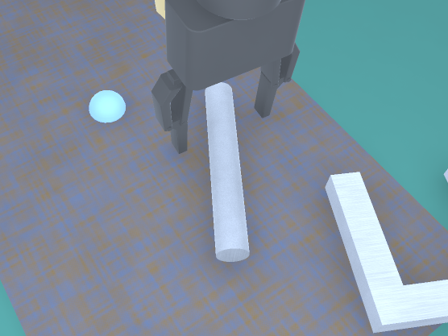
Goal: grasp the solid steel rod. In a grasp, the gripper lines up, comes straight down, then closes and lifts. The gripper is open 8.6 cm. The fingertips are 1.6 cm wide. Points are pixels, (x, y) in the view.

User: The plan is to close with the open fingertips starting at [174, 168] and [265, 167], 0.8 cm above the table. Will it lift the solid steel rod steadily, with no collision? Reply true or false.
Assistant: true
